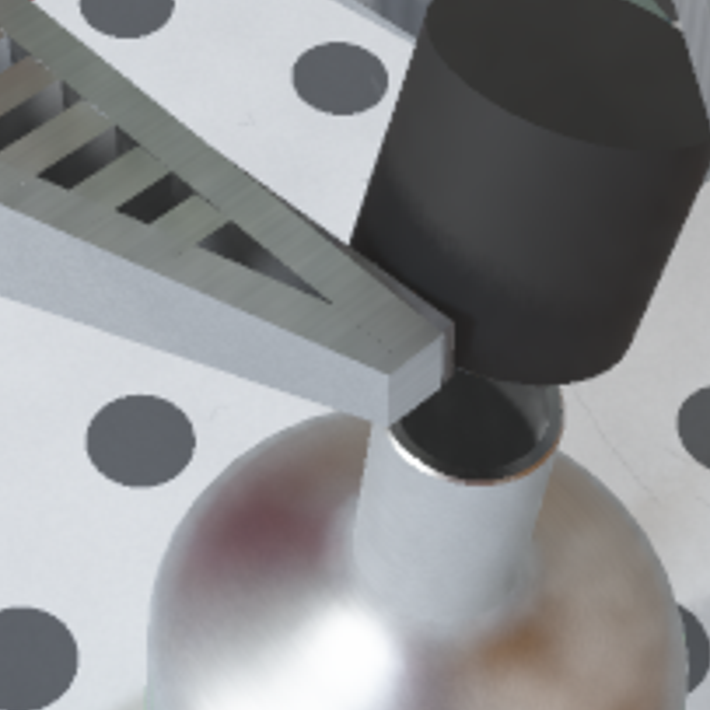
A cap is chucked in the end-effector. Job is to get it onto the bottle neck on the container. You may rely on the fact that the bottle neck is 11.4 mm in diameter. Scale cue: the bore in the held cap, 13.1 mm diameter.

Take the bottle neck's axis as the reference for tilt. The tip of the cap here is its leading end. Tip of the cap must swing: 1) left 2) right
2

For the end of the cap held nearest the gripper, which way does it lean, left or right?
right

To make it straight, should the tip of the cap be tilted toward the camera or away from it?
The tip should be tilted 19° away from the camera.

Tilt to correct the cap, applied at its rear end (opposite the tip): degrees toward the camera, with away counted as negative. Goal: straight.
19°

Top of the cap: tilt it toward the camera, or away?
Toward
